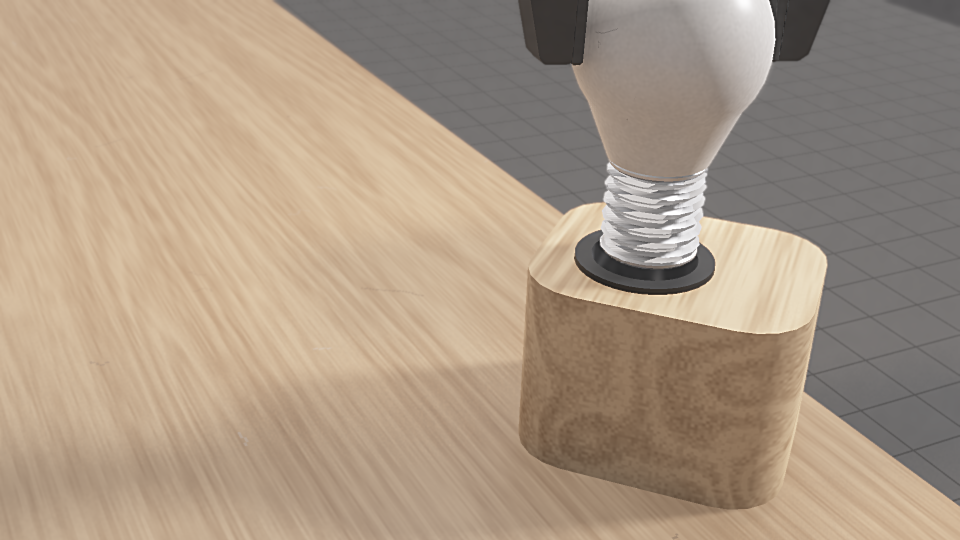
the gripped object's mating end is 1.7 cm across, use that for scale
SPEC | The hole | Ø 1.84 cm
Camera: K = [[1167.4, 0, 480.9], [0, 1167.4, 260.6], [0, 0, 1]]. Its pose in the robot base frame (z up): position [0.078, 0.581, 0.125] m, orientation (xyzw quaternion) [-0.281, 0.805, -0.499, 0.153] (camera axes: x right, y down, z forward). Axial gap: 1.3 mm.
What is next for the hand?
It's lined up and straight, so slide it straight in.
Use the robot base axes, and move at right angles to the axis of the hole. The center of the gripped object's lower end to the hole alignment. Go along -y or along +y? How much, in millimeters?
0.5 mm +y
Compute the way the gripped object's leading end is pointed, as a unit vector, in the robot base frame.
[0.00, 0.00, -1.00]
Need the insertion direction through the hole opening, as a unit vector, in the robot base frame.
[0.00, 0.00, -1.00]
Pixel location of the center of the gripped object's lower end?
[648, 248]
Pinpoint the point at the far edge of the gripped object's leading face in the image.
[650, 229]
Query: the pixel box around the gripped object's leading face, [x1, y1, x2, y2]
[603, 229, 693, 269]
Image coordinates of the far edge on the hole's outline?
[647, 233]
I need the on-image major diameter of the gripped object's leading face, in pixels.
90
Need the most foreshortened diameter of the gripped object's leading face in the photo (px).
39
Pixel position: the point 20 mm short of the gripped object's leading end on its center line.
[660, 139]
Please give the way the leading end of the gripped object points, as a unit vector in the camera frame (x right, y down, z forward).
[-0.03, 0.89, 0.46]
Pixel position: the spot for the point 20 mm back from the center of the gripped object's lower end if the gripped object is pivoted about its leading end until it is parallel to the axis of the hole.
[660, 139]
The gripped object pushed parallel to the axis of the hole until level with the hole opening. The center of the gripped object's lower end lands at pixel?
[647, 255]
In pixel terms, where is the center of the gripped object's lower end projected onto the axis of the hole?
[645, 249]
